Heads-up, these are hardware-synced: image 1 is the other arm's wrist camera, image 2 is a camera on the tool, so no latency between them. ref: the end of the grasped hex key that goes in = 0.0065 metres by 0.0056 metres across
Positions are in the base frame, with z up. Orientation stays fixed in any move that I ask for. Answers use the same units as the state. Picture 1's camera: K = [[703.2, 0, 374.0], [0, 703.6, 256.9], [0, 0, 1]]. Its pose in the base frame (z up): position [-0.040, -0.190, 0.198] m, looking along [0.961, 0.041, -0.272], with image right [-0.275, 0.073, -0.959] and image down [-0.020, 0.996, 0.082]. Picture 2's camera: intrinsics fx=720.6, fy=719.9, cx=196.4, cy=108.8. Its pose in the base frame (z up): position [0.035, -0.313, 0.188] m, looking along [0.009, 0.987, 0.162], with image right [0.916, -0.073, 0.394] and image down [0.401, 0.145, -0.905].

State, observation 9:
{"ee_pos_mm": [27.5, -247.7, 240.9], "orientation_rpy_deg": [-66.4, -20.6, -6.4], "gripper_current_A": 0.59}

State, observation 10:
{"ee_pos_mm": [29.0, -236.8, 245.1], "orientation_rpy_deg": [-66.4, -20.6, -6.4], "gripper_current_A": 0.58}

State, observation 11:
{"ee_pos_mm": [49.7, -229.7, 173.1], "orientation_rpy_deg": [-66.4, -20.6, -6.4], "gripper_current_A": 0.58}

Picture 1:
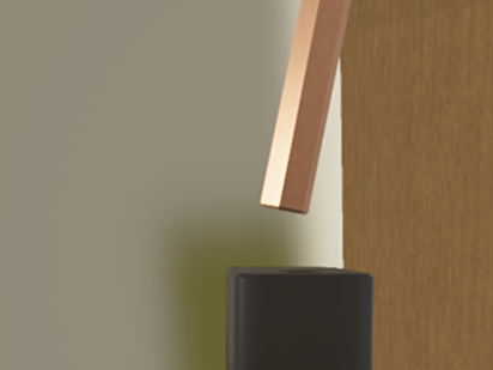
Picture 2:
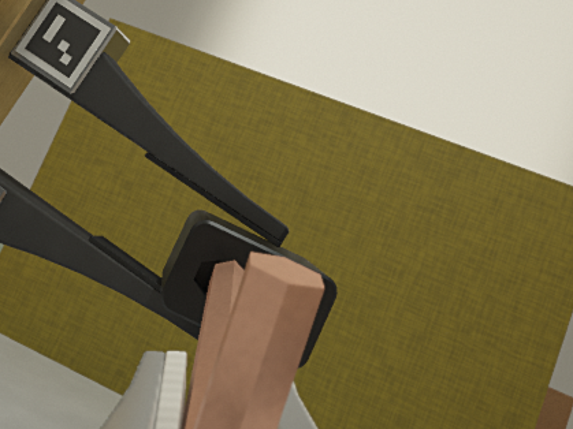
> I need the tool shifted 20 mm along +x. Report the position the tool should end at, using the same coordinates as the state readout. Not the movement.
[69.7, -229.7, 173.1]

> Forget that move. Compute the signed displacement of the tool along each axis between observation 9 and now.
[22.2, 18.0, -67.8]
